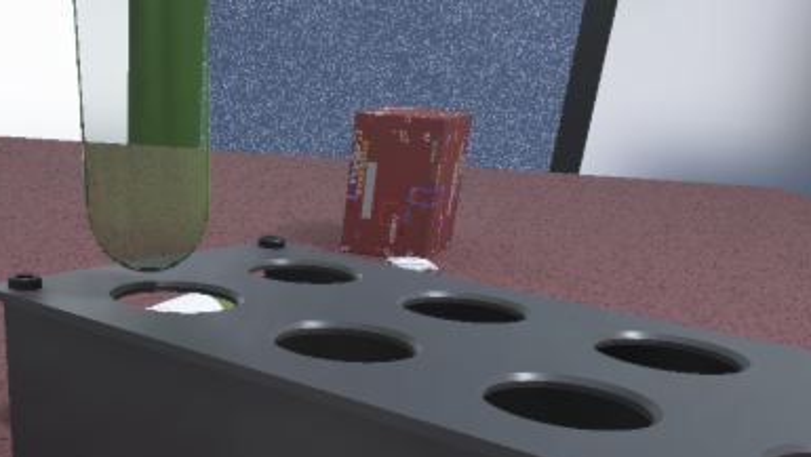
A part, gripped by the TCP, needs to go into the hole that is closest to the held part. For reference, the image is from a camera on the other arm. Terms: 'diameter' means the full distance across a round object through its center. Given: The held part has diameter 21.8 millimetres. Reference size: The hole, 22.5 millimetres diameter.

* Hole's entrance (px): (176, 295)
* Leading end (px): (150, 270)
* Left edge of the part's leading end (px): (138, 270)
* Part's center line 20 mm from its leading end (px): (145, 149)
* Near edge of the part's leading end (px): (149, 272)
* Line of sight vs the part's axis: 77 deg
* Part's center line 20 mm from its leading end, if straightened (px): (152, 149)
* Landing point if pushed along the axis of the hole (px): (149, 288)

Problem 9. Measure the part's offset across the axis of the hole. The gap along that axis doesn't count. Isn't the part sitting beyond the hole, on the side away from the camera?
Yes

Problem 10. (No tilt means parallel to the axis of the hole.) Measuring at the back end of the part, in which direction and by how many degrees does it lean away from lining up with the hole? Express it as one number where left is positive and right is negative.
+3°

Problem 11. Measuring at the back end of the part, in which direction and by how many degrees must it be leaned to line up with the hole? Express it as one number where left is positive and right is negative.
-3°

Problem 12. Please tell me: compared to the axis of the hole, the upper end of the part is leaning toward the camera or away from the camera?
Toward

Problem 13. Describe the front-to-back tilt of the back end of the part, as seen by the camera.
Leaning toward the camera
